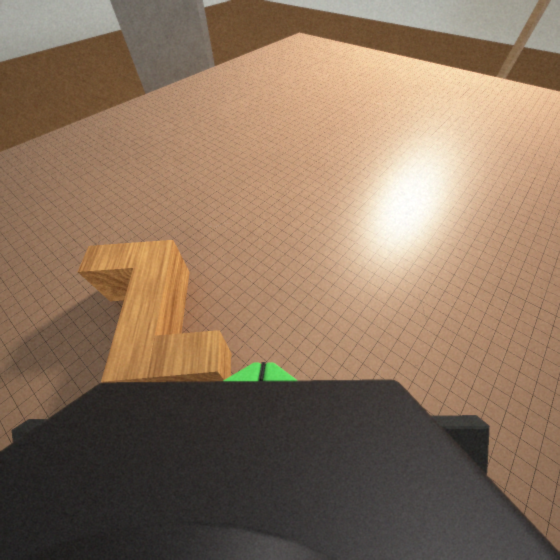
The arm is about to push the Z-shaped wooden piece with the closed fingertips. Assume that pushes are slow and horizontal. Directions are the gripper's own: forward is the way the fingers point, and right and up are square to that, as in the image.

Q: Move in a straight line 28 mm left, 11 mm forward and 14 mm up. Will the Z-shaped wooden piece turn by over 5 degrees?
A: No

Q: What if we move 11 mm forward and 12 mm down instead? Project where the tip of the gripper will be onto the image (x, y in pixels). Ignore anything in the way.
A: (265, 381)
